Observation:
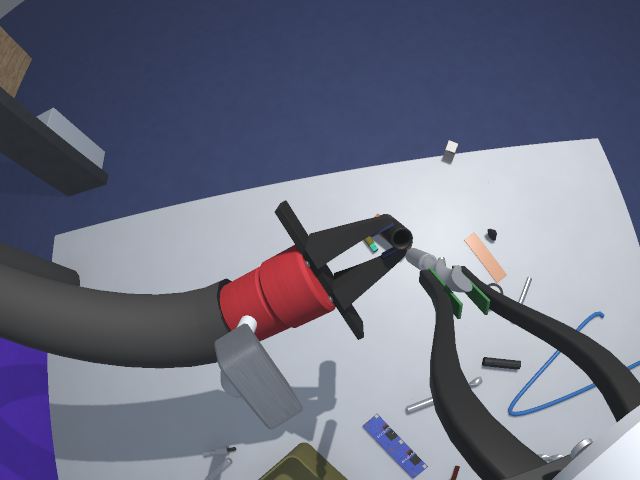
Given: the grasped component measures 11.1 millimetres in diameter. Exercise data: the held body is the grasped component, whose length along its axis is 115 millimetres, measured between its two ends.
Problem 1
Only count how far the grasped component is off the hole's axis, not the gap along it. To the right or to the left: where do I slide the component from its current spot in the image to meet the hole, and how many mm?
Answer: To the left, 5.0 mm
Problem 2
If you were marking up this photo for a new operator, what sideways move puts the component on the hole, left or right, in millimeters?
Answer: Left, 5.0 mm
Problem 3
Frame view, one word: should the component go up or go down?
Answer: up
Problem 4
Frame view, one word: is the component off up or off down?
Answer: down
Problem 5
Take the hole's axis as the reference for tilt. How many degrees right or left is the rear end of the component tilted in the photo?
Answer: 10° left.
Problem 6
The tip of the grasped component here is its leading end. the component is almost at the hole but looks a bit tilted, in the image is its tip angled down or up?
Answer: its tip is angled down.
